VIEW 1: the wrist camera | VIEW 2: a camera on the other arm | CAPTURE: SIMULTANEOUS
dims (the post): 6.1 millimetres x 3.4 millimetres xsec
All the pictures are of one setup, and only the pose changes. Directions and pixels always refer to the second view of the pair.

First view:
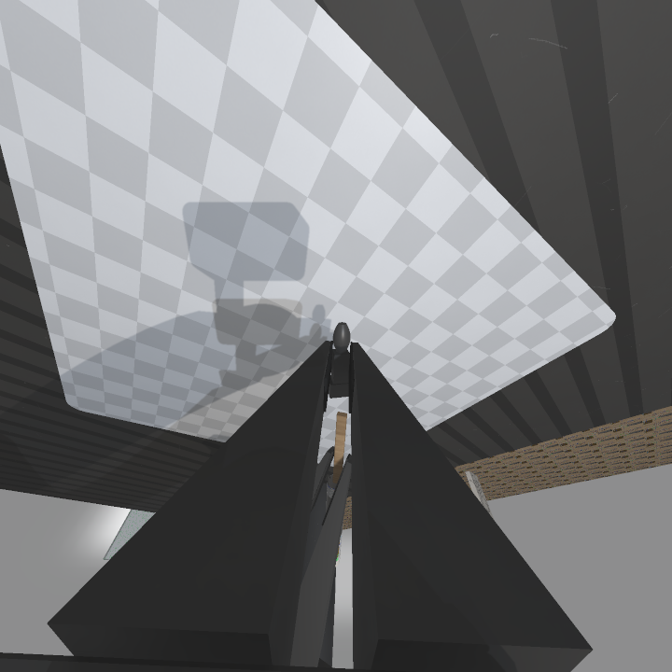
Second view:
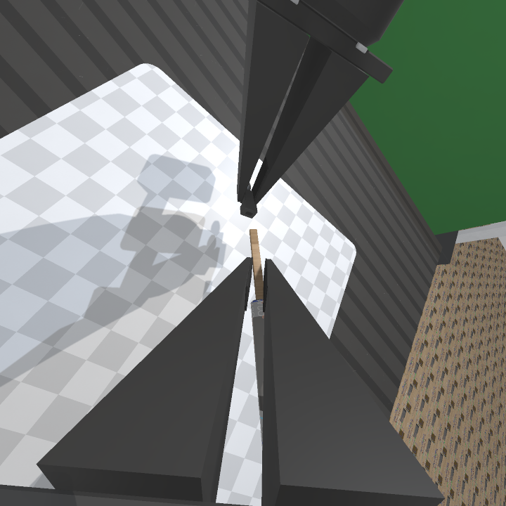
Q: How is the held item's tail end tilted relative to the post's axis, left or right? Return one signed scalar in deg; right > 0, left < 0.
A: 0

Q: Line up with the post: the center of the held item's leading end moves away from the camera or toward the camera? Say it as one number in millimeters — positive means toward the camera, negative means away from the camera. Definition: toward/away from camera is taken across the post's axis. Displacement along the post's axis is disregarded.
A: -2.3

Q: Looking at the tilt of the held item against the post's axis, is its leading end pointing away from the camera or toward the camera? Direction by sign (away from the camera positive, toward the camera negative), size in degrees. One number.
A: 1

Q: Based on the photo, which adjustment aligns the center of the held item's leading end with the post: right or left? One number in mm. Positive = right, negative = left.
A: 1.8

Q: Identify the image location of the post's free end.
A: x=253, y=230

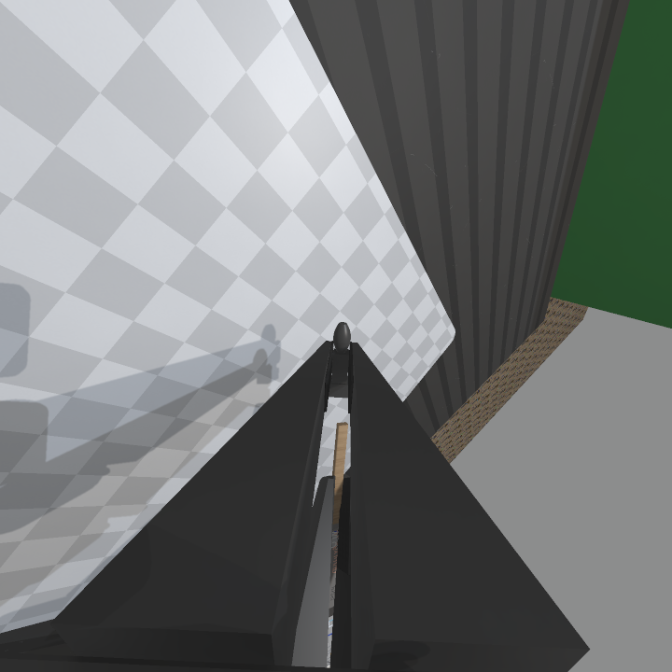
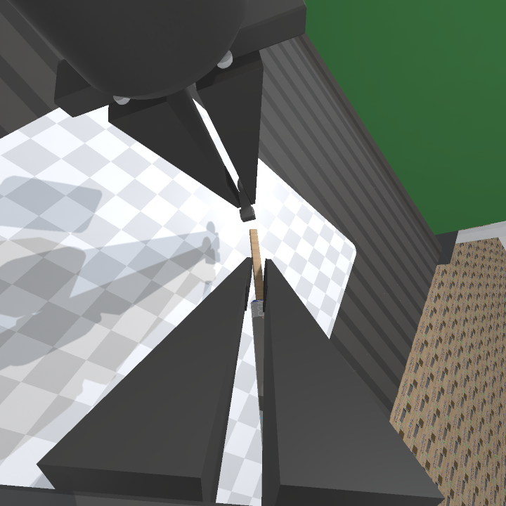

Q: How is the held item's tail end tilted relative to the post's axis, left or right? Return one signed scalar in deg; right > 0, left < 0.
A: -5

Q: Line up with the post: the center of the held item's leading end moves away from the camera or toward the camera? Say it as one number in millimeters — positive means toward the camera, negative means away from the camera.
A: 4.3

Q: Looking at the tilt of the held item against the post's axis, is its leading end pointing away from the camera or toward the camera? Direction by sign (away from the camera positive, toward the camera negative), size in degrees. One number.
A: 17

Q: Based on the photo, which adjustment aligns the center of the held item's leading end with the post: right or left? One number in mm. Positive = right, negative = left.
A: 2.9

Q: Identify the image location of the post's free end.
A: x=253, y=230

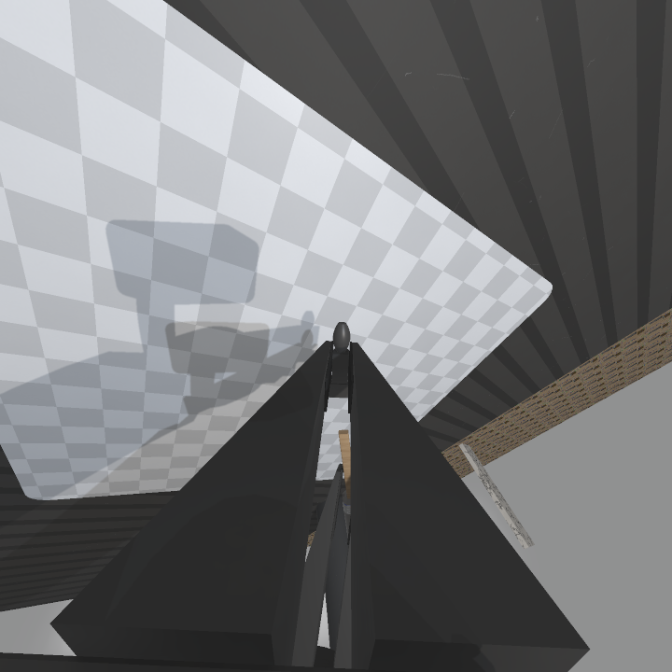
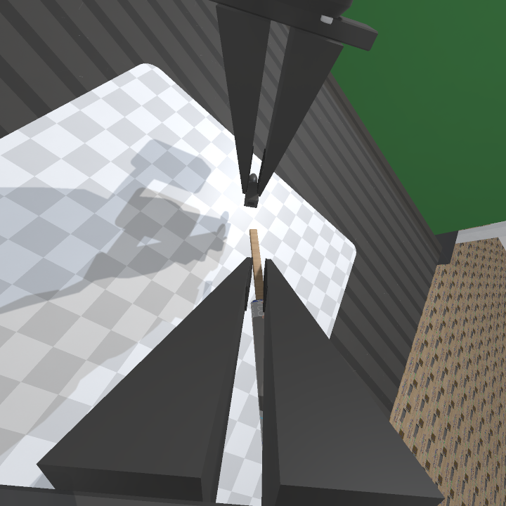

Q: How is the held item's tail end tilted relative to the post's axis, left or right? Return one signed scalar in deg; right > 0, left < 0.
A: 8

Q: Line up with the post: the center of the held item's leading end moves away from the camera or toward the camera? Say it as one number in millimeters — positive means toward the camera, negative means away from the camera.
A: -1.1

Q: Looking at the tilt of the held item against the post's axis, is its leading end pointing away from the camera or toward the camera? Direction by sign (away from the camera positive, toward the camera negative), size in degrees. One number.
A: -2

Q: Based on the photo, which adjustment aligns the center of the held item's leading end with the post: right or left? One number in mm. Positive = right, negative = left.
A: -0.7

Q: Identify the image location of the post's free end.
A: x=253, y=230
